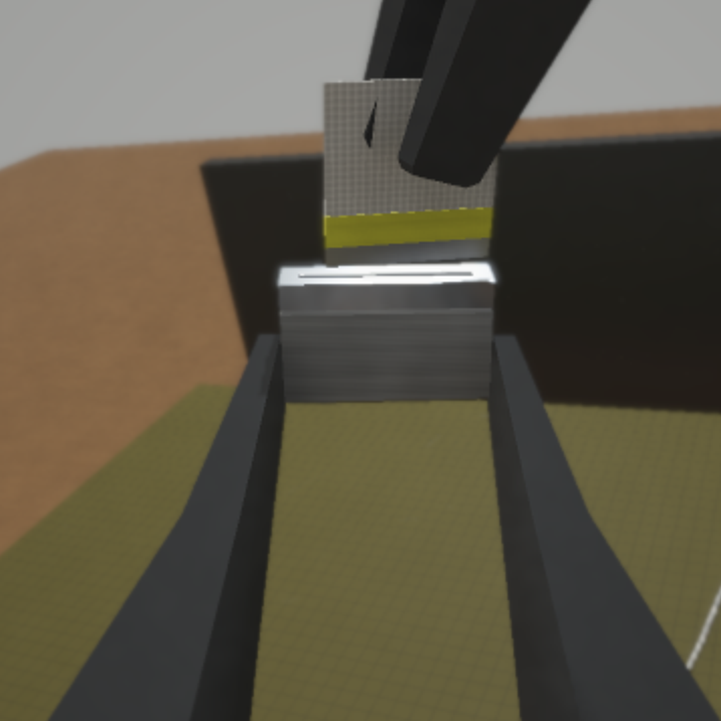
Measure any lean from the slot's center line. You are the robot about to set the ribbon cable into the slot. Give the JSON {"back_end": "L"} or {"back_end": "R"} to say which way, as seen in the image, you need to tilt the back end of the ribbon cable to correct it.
{"back_end": "L"}
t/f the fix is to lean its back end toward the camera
false
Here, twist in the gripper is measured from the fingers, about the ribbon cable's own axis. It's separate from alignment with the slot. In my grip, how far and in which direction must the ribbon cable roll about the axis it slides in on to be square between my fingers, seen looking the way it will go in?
27° counterclockwise
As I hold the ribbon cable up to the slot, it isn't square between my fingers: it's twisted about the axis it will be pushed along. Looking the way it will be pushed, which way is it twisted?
Clockwise
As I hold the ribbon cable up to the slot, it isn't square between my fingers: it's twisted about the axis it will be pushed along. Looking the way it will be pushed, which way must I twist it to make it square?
Counterclockwise
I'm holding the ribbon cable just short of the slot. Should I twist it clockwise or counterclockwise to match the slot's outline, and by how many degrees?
Clockwise, 9 degrees.
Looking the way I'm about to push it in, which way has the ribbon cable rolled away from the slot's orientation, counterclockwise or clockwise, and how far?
Counterclockwise, 9°.
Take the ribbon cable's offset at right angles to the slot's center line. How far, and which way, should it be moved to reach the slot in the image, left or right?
3.9 mm left
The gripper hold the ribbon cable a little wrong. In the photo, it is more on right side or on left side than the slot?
Right side
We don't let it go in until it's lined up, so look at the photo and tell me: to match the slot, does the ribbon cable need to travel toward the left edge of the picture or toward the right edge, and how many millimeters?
Toward the left edge, 3.9 mm
